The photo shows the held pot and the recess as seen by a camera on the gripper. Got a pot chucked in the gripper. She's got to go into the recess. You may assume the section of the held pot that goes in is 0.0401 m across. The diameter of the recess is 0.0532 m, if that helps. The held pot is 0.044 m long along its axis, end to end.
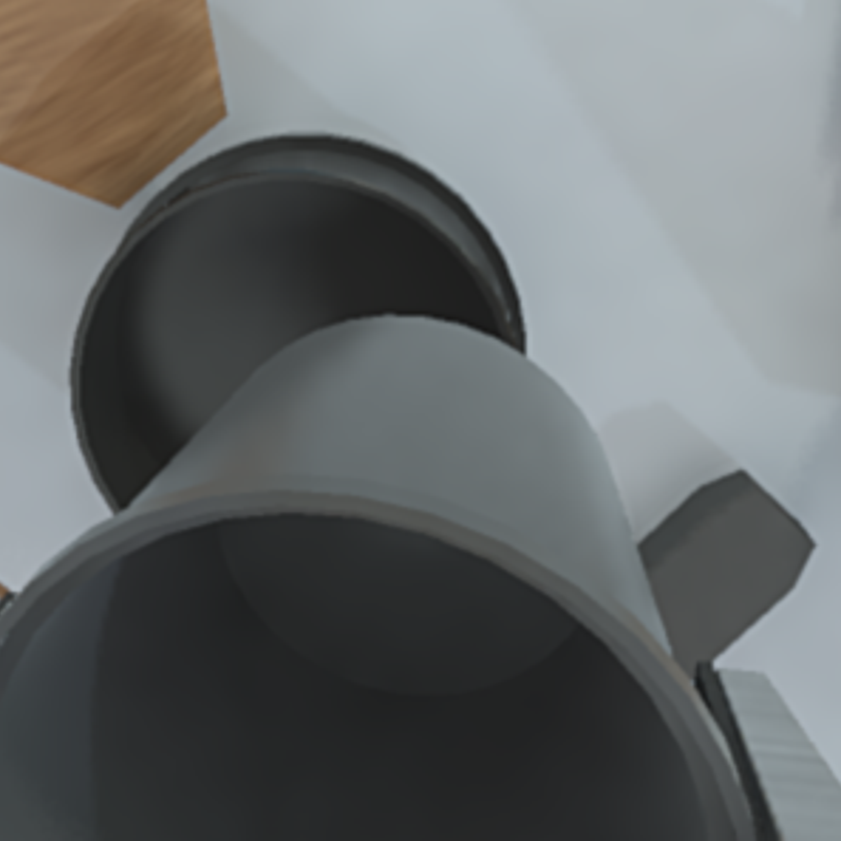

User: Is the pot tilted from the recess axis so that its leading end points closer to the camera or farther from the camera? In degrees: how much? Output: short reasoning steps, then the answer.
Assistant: If it were straight, the pot would be seen about 24° from end-on
It's seen about 30° from end-on
Its tail end leans 30 - 24 = 6° farther from the camera, so its leading end points closer to the camera
=> closer, 6°

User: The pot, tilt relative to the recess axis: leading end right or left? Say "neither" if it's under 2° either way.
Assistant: right
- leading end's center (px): (406, 512)
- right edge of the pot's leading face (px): (614, 566)
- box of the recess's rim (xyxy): [79, 180, 511, 601]
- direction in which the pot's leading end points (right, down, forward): [0.19, -0.20, 0.96]
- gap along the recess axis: 29.6 mm
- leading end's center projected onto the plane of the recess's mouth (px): (411, 409)
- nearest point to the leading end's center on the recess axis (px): (257, 494)
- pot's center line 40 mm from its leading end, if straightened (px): (394, 777)
